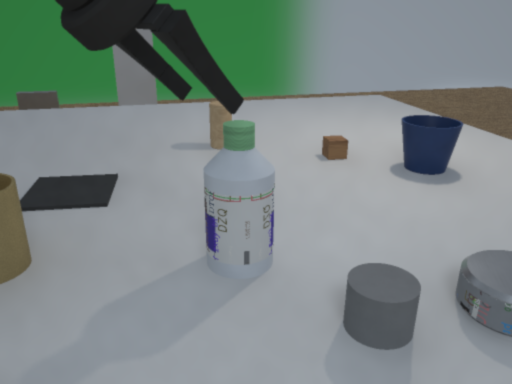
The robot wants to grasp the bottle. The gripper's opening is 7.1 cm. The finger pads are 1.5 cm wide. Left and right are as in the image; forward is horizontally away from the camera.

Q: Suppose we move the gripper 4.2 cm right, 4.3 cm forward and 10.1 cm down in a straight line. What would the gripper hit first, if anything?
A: The bottle
